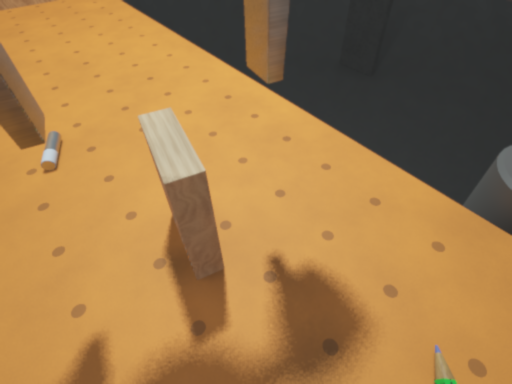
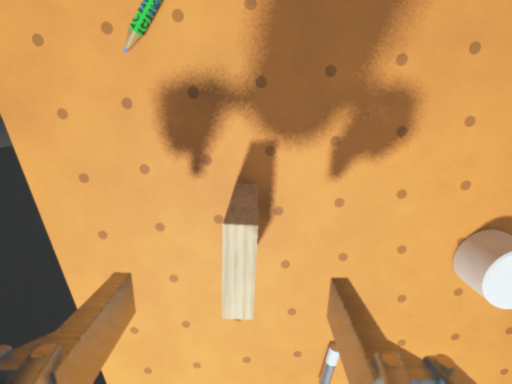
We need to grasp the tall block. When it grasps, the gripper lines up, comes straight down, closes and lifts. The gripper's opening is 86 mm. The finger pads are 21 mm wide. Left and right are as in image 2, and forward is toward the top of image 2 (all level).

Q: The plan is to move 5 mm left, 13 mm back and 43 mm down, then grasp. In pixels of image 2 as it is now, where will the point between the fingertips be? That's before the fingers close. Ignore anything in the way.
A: (229, 268)

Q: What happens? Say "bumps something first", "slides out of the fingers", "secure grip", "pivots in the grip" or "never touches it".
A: secure grip
